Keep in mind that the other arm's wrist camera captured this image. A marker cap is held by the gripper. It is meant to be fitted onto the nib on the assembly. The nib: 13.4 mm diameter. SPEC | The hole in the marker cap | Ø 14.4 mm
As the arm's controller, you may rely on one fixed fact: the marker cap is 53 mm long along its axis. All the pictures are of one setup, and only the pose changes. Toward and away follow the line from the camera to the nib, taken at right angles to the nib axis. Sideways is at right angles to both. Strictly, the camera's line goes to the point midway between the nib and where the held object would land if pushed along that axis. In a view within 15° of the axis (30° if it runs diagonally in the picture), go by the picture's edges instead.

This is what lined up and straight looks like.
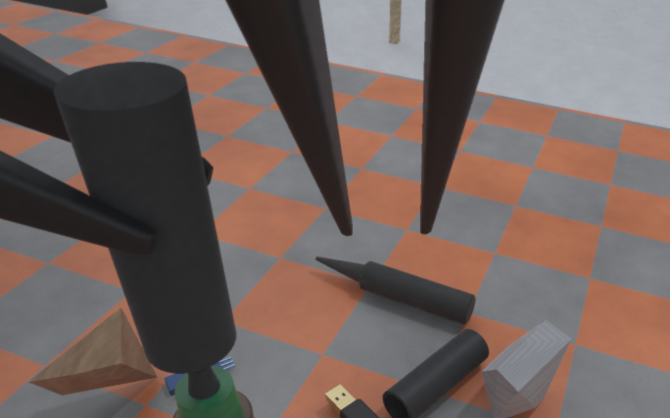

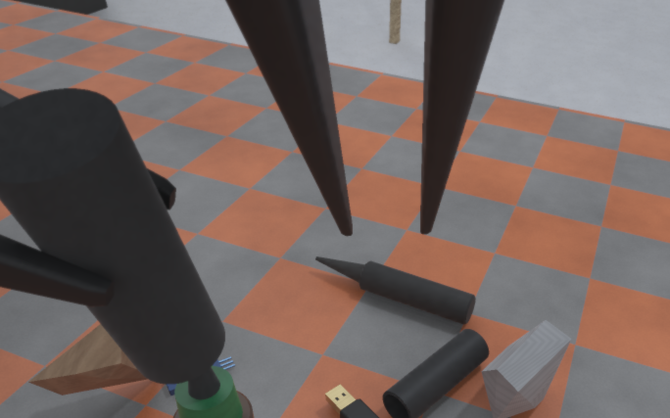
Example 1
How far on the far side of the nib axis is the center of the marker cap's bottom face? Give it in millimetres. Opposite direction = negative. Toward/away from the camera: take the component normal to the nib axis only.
-1
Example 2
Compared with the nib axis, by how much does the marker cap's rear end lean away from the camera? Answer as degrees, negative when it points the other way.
-11.4
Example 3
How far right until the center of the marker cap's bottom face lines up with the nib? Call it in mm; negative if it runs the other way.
2
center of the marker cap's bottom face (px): (180, 344)

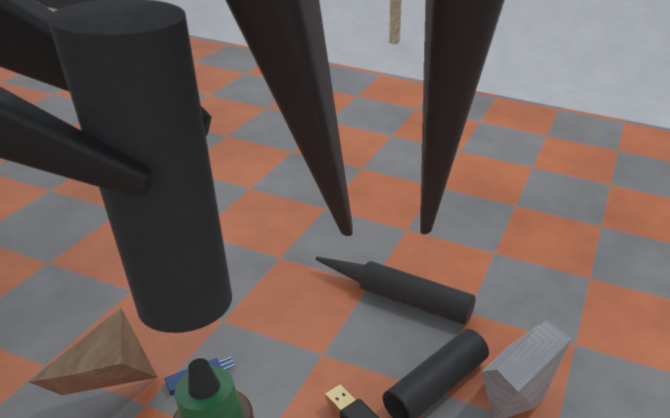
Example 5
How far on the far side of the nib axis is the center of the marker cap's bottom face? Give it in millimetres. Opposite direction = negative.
2
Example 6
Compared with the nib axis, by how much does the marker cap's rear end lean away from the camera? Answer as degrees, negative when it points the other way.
0.9
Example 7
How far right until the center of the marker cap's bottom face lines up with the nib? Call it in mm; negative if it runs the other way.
-1
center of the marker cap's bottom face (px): (185, 302)

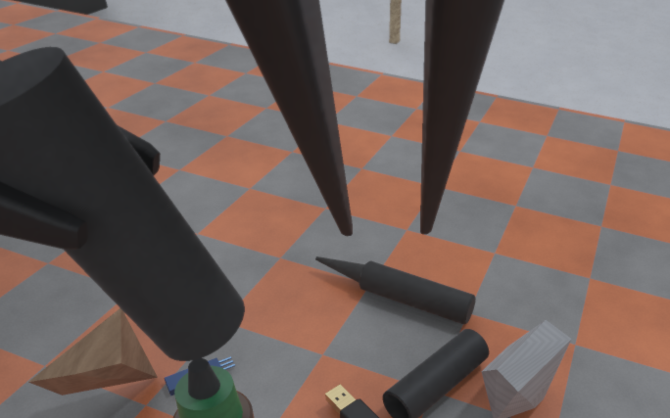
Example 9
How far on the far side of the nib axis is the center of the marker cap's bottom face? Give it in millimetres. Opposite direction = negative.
-2
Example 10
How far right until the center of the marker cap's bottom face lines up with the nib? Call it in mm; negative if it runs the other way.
-3
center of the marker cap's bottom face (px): (203, 324)

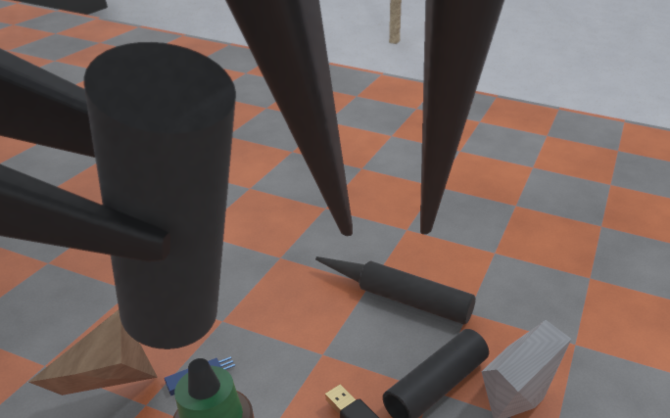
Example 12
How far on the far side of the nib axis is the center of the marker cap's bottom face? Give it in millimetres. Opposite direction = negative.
2
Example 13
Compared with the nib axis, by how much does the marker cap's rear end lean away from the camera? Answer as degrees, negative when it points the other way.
-17.7
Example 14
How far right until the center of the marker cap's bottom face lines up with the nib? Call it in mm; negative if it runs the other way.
2
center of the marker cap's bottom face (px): (169, 309)

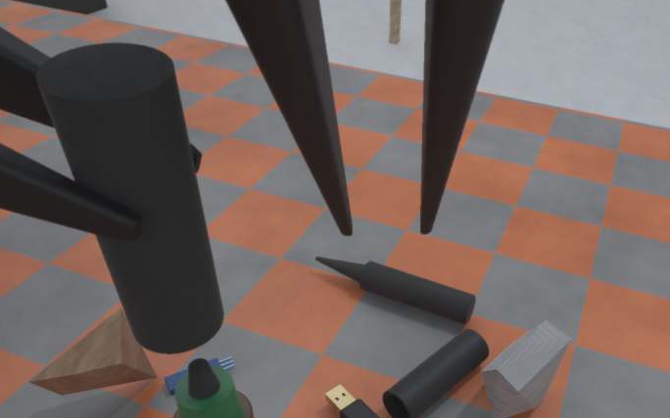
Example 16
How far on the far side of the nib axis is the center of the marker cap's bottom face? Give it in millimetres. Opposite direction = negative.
4
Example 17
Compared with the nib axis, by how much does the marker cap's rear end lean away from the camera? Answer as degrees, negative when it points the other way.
-4.9
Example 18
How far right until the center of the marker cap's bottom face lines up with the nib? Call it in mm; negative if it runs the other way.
1
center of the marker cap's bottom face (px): (179, 320)

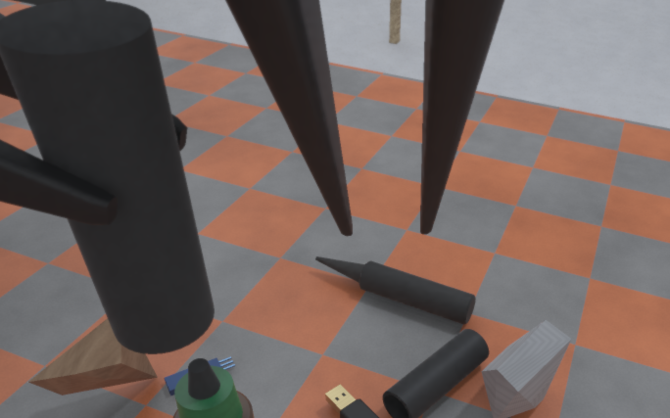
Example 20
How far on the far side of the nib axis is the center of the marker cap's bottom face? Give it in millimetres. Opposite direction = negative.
-3
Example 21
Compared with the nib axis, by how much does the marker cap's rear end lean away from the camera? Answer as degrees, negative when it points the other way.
-3.4
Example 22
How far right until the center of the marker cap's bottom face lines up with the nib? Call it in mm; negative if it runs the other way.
3
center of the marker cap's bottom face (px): (165, 317)

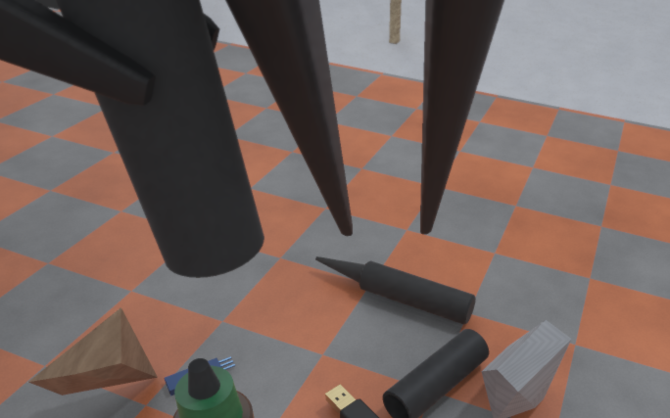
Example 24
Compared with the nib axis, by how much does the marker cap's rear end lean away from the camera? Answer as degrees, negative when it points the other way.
3.9
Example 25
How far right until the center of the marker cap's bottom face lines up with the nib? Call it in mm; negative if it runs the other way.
-8
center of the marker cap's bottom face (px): (215, 247)
